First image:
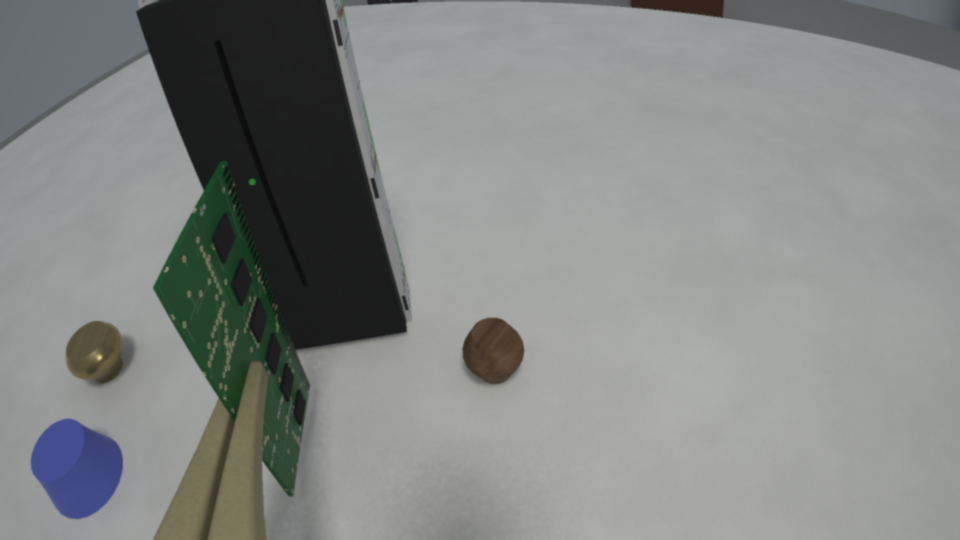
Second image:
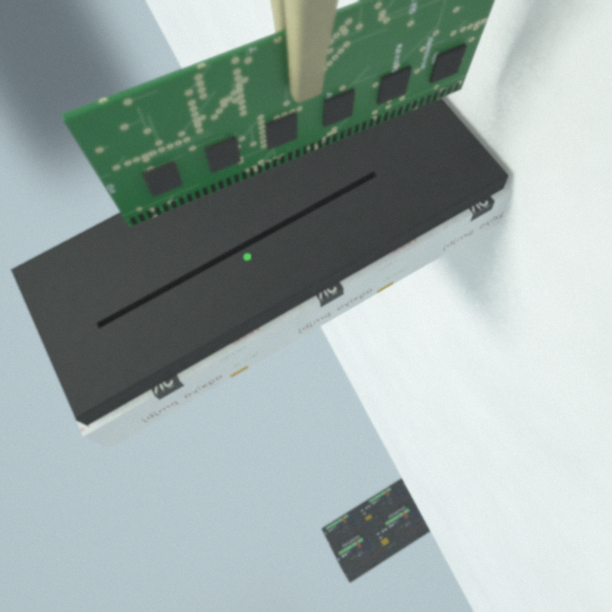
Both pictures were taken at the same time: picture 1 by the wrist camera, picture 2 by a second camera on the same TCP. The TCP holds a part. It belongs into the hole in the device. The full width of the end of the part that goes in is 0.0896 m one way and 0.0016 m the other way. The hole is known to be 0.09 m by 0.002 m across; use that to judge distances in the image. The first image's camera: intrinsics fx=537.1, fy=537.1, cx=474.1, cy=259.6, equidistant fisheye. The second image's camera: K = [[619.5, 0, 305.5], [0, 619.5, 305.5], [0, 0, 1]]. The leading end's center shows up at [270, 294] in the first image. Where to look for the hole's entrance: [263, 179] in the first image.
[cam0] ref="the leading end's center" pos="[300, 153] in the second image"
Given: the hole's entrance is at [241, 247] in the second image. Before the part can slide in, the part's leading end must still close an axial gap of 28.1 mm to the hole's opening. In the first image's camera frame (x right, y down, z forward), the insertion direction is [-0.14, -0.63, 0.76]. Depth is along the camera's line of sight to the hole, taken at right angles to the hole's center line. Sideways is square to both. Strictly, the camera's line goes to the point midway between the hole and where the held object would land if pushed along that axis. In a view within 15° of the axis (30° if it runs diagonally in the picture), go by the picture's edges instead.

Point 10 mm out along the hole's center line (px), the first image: [257, 196]
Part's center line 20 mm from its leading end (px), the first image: [255, 349]
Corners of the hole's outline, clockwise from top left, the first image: [215, 47], [222, 45], [307, 282], [302, 283]
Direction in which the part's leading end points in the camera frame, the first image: [-0.05, -0.67, 0.74]
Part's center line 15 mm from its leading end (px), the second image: [300, 116]
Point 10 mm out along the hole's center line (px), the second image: [234, 229]
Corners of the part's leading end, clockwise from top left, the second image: [136, 218], [450, 88], [453, 93], [138, 223]
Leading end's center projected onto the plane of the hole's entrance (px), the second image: [308, 212]
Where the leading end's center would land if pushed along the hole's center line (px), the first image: [283, 235]
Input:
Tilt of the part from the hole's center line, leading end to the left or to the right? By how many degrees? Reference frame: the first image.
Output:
Right, 4°
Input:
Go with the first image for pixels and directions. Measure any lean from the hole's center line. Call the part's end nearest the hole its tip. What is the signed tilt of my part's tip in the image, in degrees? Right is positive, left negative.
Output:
4°
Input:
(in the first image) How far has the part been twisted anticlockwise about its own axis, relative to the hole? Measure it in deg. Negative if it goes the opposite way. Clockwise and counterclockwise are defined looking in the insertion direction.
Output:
-5
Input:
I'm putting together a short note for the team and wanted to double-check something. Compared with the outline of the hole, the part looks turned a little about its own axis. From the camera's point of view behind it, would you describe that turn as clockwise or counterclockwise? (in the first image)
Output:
Clockwise
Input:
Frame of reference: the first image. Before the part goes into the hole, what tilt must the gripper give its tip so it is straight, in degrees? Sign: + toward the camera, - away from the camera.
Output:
-5°
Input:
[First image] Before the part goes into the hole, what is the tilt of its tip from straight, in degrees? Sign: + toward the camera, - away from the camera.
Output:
+5°
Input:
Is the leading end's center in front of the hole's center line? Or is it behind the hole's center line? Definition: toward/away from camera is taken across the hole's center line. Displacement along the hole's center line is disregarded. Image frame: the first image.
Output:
Behind
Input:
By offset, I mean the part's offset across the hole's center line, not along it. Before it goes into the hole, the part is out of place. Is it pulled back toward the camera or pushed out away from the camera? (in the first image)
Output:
Pushed out
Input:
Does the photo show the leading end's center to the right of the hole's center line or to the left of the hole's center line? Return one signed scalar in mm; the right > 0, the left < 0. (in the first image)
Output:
11.1
